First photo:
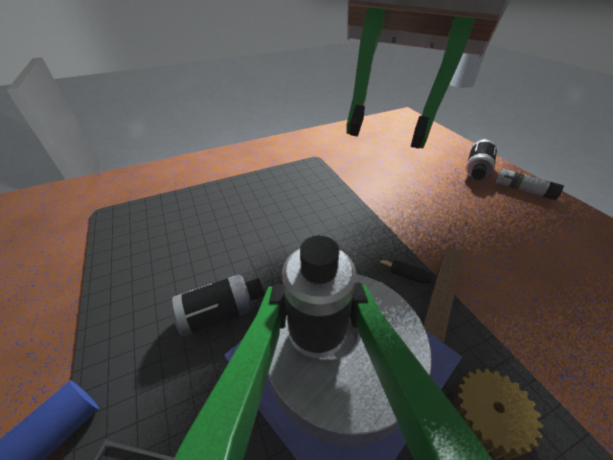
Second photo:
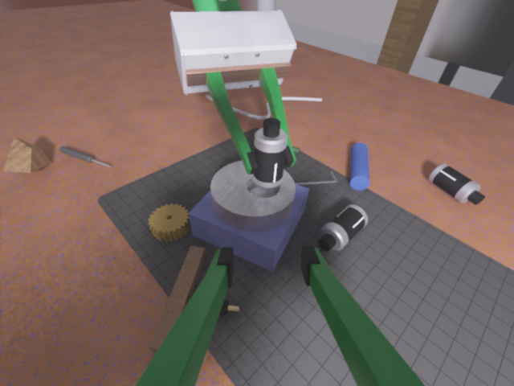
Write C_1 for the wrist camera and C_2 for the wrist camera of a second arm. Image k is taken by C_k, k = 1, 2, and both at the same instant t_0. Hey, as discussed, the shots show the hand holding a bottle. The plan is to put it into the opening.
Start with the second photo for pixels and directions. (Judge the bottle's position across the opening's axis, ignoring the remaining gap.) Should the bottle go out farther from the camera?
No
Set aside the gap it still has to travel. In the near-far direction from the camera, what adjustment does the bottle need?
Move it nearer the camera.
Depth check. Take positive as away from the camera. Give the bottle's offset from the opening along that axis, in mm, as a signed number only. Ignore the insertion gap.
+5.7
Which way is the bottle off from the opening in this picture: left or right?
right
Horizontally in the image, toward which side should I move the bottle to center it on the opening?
The left.
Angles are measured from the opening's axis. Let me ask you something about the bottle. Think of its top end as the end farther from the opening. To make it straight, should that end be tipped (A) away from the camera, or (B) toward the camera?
B
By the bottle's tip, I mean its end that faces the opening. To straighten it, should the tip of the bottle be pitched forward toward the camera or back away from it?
The tip should be pitched back away from the camera.
